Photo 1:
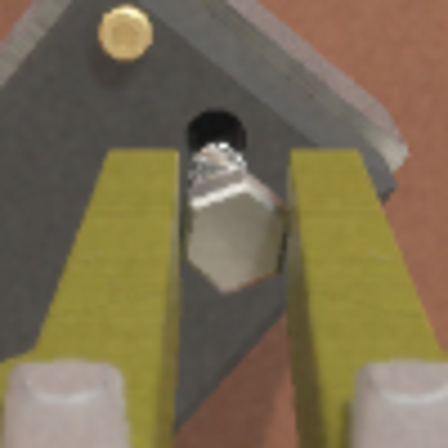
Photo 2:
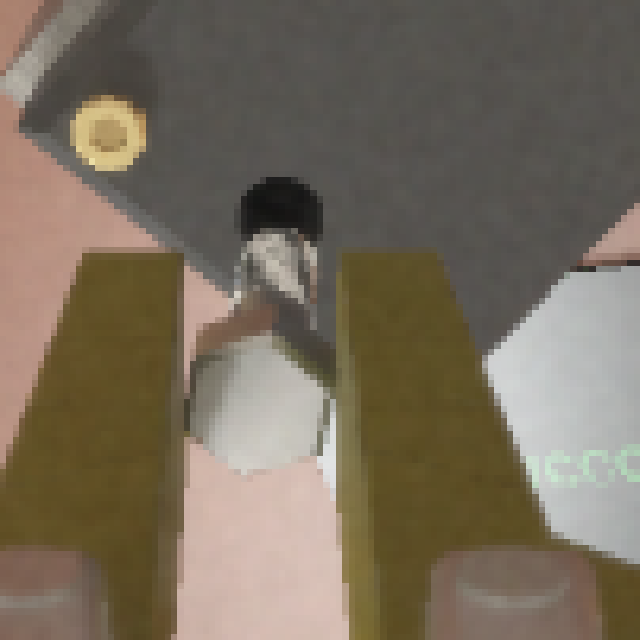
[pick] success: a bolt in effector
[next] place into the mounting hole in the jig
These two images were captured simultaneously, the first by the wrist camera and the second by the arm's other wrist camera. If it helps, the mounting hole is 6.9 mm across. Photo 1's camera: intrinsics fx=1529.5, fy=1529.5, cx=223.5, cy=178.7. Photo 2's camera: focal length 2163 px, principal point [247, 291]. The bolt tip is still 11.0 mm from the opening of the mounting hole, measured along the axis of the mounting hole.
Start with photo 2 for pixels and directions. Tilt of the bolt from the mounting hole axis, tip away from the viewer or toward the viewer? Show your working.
Tip at [280, 264]
20 mm back along its center line: [261, 384]
If it were straight, that would be at [272, 374]
The difference has a component of 10.9 px away from the viewer
At about 14.03 px/mm, that's 10.9 / 14.03 = 0.8 mm
Its tail end leans asin(0.8 / 20) = 2° that way, so its tip points toward the viewer
So: Toward
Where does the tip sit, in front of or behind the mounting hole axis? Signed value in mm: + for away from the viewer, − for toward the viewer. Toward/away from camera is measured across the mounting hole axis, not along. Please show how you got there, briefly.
Photo 2: tip at [280, 264], mounting hole at [280, 218]
Photo 1: tip at [217, 171], mounting hole at [215, 138]
Let g be the gap along the axis, d the offset away from photo 2's camera, and s the offset to the right in photo 2
s ≈ 0.2 mm
In photo 2 it looks 3.4 mm out along the axis: 0.34 g + 0.94 d = 3.4
In photo 1 it looks 3.4 mm out along the axis: 0.28 g - 0.95 d - 0.16 s = 3.4
Solving: g = 11.0 mm, d = -0.4 mm
So: -0.4
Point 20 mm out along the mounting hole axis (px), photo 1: [222, 194]
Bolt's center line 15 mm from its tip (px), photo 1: [228, 212]
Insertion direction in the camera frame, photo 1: [-0.04, -0.30, 0.95]
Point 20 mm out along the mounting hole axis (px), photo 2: [274, 315]
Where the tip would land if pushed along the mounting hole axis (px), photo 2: [283, 214]
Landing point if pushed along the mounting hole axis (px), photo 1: [214, 141]
